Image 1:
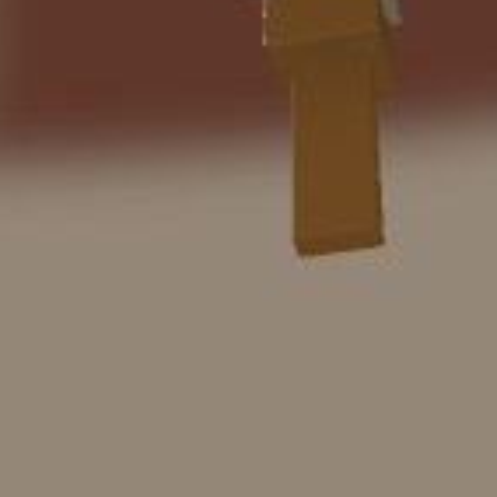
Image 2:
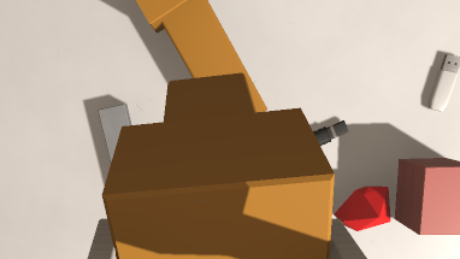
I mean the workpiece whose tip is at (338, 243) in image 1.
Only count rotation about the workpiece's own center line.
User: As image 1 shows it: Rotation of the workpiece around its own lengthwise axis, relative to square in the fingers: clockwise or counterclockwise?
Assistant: Clockwise
